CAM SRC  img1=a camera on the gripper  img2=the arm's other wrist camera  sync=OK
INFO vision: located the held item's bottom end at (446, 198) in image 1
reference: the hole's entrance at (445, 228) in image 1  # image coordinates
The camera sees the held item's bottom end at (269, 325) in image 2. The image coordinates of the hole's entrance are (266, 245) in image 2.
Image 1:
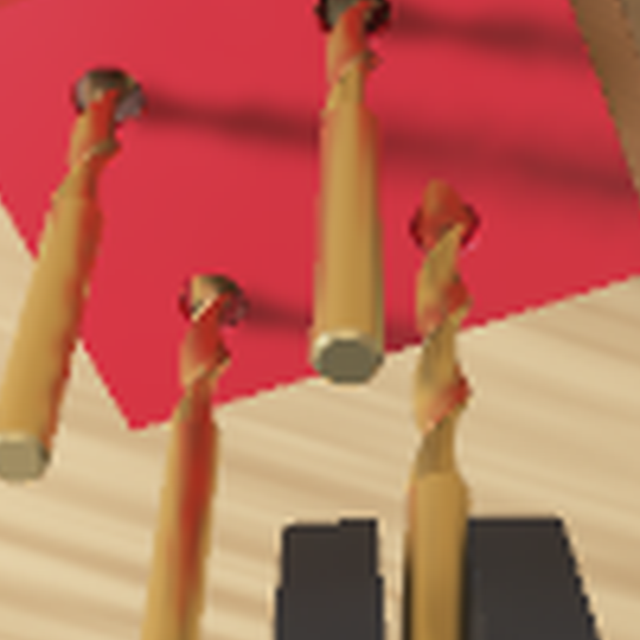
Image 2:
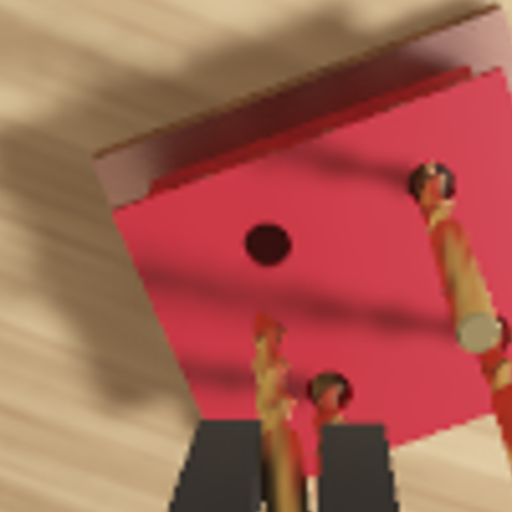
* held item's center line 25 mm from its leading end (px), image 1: (442, 377)
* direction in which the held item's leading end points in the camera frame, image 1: [0.07, -0.55, 0.83]
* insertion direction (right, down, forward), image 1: [0.02, -0.52, 0.86]
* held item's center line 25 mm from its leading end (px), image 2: (276, 397)
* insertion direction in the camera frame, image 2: [-0.04, -0.17, 0.98]
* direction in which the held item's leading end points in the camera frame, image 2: [-0.09, -0.13, 0.99]
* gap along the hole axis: 8 mm
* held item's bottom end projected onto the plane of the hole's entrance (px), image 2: (270, 302)
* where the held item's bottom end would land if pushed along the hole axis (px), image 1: (443, 151)
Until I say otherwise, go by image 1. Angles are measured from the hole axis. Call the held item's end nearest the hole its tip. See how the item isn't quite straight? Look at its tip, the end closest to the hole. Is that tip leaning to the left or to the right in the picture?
Right
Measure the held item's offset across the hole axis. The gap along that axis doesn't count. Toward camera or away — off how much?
8 mm toward the camera.
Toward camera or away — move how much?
8 mm away from the camera.
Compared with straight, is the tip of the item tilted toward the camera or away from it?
The tip is tilted 2.4° toward the camera.
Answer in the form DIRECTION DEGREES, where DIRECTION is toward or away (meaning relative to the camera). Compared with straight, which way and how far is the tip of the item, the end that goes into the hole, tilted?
toward 2.4
